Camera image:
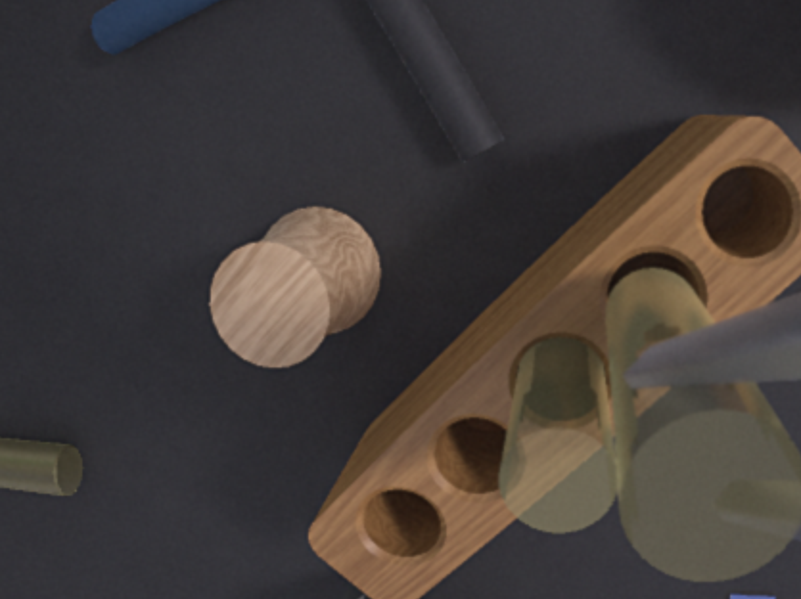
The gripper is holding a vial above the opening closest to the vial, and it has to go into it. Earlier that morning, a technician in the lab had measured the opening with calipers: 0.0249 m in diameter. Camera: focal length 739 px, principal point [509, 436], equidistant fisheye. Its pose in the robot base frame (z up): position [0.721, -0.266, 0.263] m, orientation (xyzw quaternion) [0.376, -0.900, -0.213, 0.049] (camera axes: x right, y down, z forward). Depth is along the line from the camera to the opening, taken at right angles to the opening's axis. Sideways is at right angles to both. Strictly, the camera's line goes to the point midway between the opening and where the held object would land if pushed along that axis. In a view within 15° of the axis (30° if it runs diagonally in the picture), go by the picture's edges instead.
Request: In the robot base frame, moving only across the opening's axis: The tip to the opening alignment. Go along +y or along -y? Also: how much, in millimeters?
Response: -y, 2.4 mm
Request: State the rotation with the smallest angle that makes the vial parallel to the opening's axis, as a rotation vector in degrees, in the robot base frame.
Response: [0, -3, 0]
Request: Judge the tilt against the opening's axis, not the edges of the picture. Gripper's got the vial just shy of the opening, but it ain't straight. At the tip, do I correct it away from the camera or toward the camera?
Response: Toward
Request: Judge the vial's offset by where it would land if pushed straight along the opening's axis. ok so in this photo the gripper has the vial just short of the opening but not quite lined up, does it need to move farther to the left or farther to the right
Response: farther to the right
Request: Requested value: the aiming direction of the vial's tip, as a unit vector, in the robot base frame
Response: [-0.05, 0.01, -1.00]
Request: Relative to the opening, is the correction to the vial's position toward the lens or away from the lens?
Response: Toward the lens
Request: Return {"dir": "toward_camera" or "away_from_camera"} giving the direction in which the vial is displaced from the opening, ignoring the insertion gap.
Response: {"dir": "away_from_camera"}
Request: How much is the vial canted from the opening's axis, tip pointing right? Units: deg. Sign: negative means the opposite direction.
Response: 1
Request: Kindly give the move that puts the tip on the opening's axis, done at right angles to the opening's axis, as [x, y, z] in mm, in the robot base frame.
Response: [1.0, -2.4, 0.0]
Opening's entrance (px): [654, 299]
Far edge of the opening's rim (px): [671, 340]
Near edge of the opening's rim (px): [635, 257]
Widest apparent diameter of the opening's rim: 94 px
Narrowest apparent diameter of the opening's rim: 90 px
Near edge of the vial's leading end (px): [635, 275]
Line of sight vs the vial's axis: 14°
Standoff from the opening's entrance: 6.2 mm
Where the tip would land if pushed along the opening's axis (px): [649, 307]
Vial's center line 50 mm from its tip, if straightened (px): [680, 383]
